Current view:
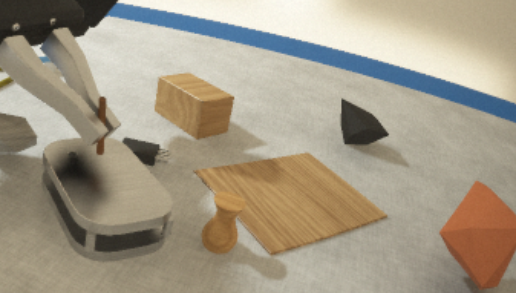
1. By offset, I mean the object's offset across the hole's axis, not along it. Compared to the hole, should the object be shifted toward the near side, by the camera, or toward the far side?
Toward the far side, 9.6 mm.
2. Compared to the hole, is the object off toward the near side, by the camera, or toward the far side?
Toward the near side, 9.6 mm.
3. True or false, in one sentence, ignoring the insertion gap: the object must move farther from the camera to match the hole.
True, it must move farther from the camera.
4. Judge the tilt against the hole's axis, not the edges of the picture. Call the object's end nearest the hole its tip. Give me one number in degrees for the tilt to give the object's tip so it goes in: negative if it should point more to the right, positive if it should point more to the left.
+2.8°
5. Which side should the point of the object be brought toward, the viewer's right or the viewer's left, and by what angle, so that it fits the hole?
The viewer's left, 2.8°
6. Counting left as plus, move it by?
16.2 mm
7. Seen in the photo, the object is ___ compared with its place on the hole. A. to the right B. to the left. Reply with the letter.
A
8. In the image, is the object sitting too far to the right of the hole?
Yes
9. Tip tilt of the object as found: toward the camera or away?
As found, the tip is tilted 4.7° away from the camera.
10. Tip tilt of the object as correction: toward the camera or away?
As correction, the tip should be tilted 4.7° toward the camera.
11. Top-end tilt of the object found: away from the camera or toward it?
The top end is tilted 4.7° toward the camera.
